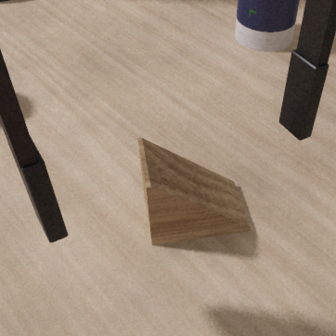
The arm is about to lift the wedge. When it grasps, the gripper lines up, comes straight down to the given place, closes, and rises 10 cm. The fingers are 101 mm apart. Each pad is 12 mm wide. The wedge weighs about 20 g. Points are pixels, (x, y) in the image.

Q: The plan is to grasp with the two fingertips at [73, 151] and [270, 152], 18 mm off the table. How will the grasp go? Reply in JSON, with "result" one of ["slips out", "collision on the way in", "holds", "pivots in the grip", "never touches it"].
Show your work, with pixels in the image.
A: Way in: clear.
Between the pads: nothing. They close 4 mm to the side of it.
Answer: {"result": "never touches it"}
